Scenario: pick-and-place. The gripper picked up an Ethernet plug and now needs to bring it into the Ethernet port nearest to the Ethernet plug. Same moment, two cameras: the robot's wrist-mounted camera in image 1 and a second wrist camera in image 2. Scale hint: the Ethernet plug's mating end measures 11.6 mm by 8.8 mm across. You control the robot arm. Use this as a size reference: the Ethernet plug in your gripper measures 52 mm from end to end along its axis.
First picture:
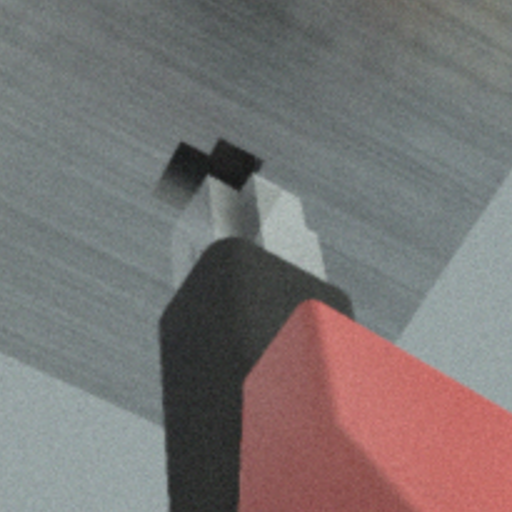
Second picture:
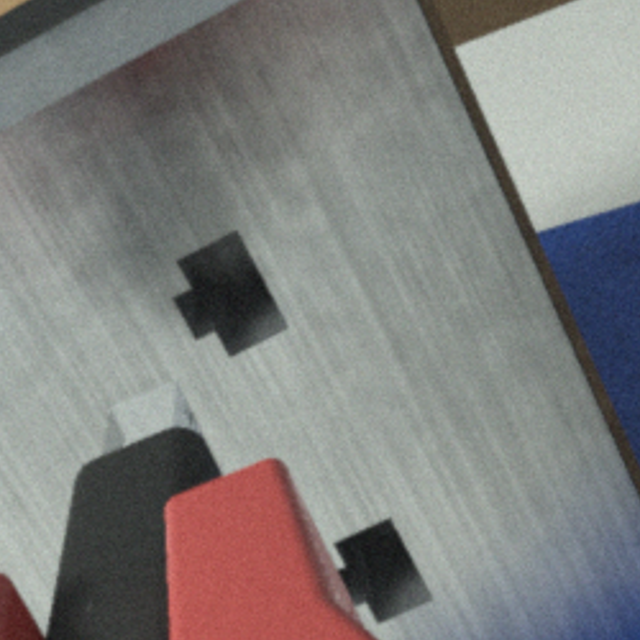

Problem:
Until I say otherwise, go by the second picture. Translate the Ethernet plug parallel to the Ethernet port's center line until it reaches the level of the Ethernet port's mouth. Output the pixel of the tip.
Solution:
(167, 337)
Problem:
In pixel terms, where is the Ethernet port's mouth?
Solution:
(233, 295)
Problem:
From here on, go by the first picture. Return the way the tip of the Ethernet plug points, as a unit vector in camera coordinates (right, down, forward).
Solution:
[-0.10, -0.60, 0.79]
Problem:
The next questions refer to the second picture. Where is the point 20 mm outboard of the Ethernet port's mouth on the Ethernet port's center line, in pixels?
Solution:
(241, 377)
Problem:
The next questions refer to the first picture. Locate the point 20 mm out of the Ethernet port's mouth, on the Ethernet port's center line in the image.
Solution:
(212, 280)
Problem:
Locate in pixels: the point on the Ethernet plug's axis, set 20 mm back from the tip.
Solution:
(259, 346)
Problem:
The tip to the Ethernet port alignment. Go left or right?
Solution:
Left
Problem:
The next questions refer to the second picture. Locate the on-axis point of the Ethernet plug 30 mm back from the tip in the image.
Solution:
(158, 593)
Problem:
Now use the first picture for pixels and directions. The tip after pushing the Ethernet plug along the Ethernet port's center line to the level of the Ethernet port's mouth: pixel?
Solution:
(245, 126)
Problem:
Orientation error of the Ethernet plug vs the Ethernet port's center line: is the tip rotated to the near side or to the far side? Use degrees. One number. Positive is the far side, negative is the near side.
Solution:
-2
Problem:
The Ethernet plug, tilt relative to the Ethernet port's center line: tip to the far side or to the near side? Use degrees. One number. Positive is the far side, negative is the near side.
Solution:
-2
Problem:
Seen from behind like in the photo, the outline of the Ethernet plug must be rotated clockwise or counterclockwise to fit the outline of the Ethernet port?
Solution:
counterclockwise
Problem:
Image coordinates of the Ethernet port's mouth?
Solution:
(216, 193)
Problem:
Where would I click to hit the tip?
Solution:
(243, 232)
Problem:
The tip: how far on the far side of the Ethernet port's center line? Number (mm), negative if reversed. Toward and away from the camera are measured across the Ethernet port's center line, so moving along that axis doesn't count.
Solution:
-7.6
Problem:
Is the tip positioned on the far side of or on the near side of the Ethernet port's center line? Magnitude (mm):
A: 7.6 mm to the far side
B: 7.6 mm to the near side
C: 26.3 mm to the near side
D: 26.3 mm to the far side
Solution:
B
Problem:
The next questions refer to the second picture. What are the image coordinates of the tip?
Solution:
(169, 446)
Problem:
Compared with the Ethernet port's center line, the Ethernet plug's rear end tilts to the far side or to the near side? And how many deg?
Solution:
Near side, 5 deg
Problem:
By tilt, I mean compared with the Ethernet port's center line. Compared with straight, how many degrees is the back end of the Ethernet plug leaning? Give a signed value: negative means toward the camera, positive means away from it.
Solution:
-5°
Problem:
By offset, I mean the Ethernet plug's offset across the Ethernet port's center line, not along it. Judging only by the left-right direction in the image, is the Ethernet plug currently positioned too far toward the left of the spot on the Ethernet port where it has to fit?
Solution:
Yes
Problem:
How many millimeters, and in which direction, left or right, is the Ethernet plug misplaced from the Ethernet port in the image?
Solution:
6.9 mm, left
